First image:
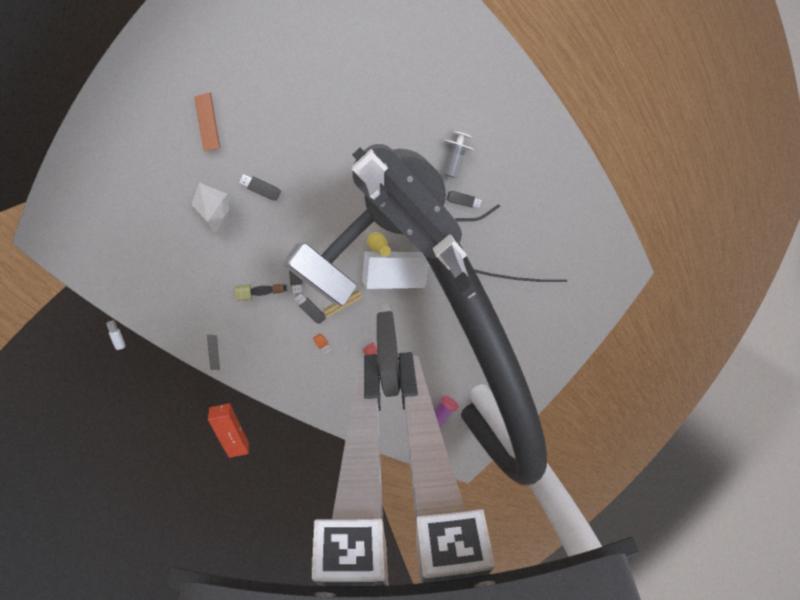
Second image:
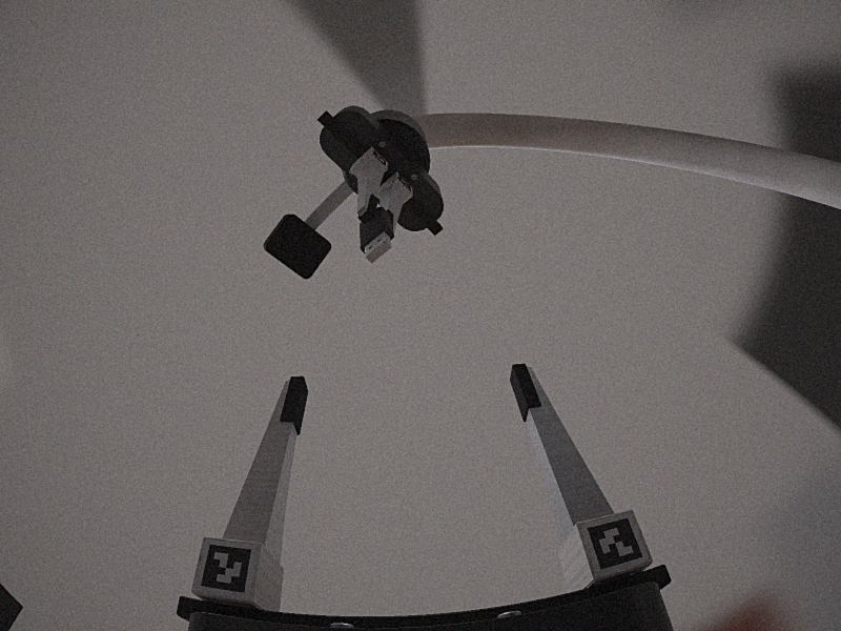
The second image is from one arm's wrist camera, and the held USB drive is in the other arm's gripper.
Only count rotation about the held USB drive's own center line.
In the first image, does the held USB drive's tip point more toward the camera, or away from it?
away
